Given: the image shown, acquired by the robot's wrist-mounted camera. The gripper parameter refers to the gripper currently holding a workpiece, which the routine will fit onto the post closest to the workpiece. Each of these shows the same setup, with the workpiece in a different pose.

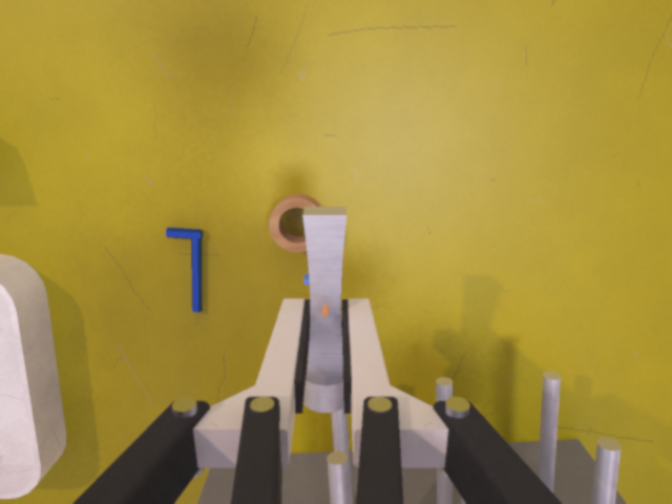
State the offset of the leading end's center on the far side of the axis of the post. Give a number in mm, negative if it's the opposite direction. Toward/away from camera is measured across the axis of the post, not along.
3.4
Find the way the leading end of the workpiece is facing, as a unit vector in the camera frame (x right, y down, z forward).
[0.00, 0.93, 0.36]
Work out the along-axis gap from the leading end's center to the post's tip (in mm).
19.6

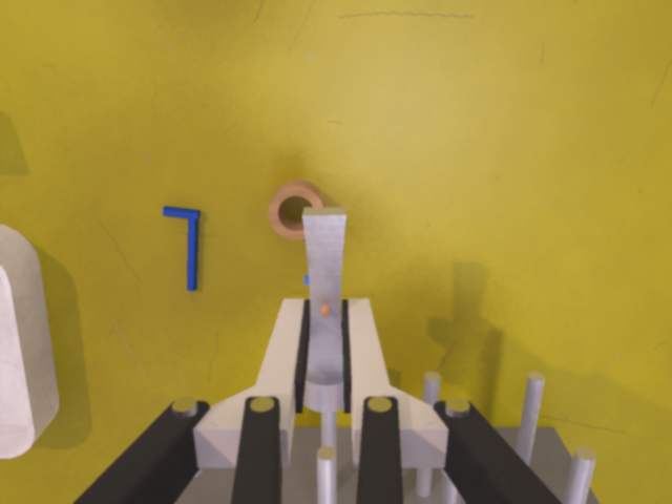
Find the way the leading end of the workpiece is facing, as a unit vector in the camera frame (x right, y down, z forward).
[0.00, 0.93, 0.36]
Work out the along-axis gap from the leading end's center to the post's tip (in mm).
22.2

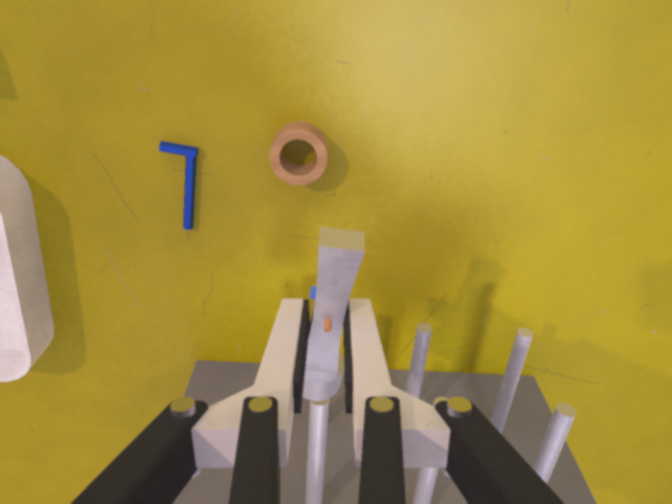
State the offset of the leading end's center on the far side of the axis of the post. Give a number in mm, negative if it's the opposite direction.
-1.3
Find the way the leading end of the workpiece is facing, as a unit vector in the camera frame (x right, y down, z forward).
[-0.13, 0.76, 0.64]
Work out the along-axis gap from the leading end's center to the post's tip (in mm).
9.4

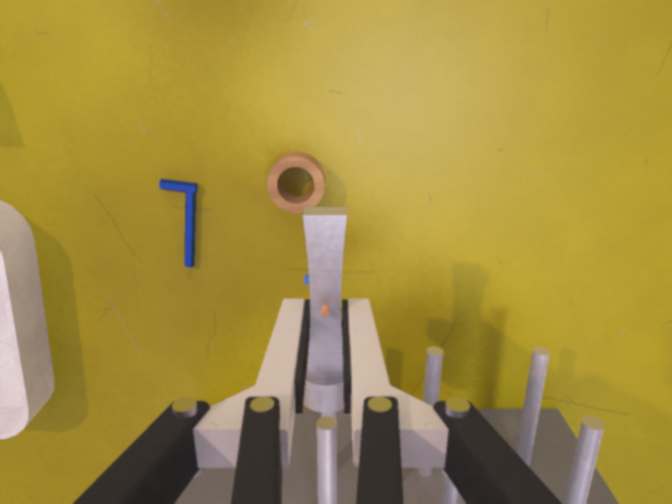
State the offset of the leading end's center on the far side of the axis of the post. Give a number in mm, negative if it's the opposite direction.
0.0
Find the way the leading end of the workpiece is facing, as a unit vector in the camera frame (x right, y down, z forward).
[0.00, 0.93, 0.36]
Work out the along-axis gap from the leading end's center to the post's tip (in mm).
10.1

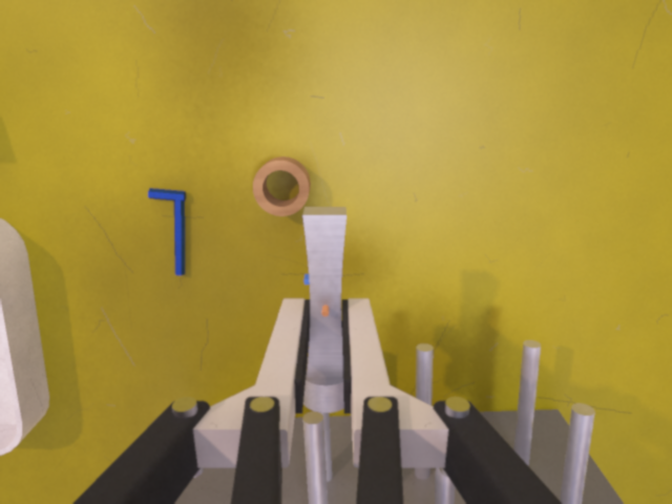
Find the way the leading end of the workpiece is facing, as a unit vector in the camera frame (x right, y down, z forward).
[0.00, 0.93, 0.36]
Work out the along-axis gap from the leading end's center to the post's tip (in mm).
7.5
